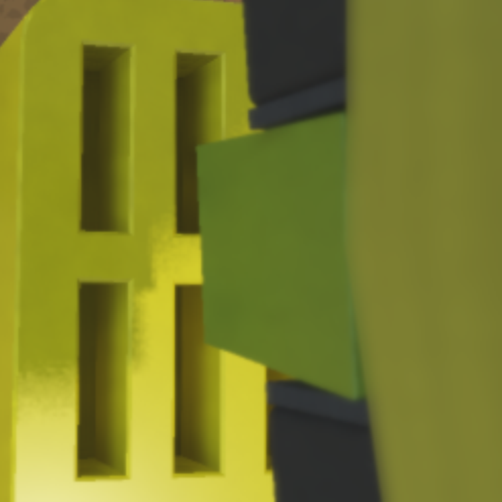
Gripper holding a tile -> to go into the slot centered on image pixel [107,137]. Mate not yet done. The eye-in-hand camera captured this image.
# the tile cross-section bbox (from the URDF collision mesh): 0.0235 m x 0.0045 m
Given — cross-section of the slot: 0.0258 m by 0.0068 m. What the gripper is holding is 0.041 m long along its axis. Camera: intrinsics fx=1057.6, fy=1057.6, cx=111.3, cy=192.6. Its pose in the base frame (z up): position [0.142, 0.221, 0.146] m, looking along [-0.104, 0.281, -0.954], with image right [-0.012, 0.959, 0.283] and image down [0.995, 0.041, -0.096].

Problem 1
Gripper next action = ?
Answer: Swing the tile's back end 3° up in the image and 5° away from the camera, pivoting on its tip. Turn it 4° clockwise, as seen from its back end. Move the tile 17 mm up in the image and 3 mm toward the camera. Then guide it straight in.
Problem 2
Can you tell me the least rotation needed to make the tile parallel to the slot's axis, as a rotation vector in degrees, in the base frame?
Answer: [-4, -4, 0]
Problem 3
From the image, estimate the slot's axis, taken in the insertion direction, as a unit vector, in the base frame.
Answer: [0.00, 0.00, -1.00]
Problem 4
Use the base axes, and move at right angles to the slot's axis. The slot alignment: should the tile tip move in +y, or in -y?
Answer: -y
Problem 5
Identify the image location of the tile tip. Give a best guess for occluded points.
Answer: [218, 243]
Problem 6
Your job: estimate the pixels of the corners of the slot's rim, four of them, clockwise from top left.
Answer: [84, 43], [131, 47], [129, 232], [81, 230]
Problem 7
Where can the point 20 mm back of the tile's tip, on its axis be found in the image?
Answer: [280, 248]
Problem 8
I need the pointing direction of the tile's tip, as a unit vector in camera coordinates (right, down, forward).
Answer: [-0.22, 0.02, 0.98]
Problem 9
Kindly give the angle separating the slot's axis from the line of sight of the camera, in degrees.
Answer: 18°
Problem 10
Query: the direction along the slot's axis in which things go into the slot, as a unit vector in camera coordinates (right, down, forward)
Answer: [-0.28, 0.10, 0.95]
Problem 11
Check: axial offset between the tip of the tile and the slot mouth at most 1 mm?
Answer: No
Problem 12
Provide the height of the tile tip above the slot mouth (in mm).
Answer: 20 mm
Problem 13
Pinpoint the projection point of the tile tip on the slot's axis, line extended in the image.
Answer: [153, 113]
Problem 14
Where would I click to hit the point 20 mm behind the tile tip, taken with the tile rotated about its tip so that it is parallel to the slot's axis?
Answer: [292, 233]
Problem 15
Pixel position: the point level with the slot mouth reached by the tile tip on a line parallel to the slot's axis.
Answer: [163, 250]
